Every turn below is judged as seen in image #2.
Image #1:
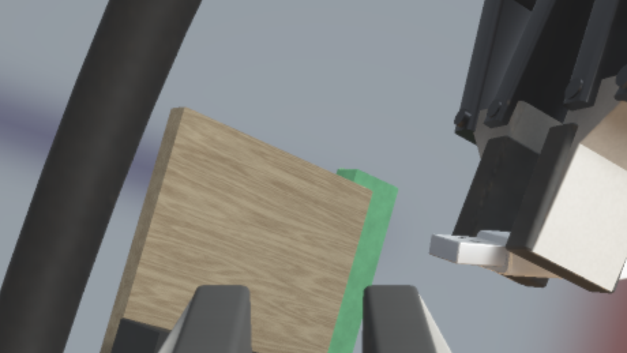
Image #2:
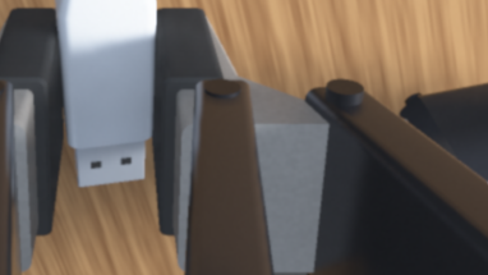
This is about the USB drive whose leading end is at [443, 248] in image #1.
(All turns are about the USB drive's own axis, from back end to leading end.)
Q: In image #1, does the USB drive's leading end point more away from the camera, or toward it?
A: Toward
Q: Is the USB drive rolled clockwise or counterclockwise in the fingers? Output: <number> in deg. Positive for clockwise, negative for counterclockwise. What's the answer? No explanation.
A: -9
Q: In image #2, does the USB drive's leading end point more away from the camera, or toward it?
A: Away
